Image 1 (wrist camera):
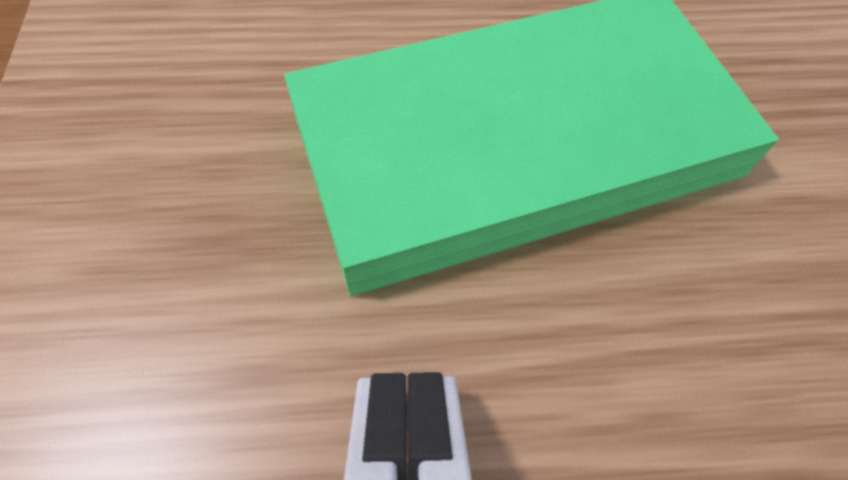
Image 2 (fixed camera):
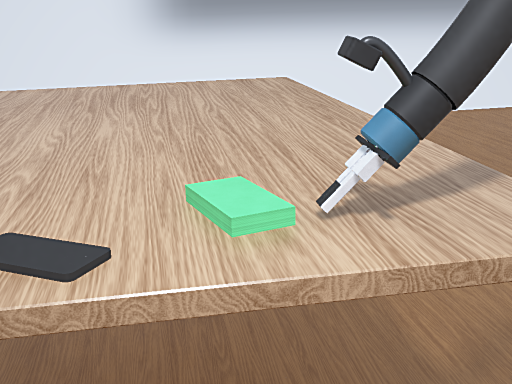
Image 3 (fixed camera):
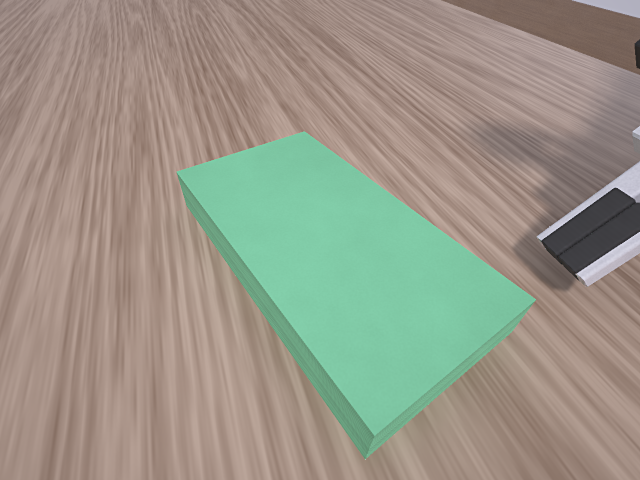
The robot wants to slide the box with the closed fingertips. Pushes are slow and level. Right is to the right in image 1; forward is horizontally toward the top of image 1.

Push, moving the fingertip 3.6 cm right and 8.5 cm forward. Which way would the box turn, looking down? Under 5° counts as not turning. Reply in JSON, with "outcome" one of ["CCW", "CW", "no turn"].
{"outcome": "CW"}
